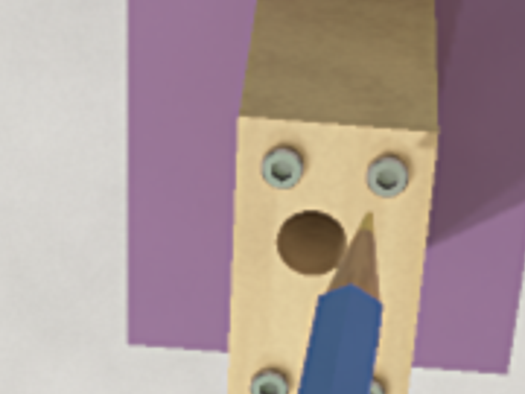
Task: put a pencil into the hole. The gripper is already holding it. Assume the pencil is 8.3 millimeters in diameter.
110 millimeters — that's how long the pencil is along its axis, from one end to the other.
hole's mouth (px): [311, 243]
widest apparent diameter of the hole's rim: 71 px
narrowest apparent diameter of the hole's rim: 66 px
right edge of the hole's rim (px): [347, 245]
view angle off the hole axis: 27 degrees
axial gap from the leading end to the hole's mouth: 10.6 mm
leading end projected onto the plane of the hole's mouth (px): [370, 173]
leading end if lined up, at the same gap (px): [308, 285]
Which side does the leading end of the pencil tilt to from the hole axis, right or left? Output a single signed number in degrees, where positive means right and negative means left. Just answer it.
5
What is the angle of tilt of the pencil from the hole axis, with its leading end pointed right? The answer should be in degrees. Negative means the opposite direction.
5
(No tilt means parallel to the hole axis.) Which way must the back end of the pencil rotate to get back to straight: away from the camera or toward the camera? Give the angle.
Toward the camera, 8°
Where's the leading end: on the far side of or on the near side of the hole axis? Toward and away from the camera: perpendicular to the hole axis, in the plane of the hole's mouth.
near side
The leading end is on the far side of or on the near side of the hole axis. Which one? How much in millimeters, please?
near side, 9.5 mm
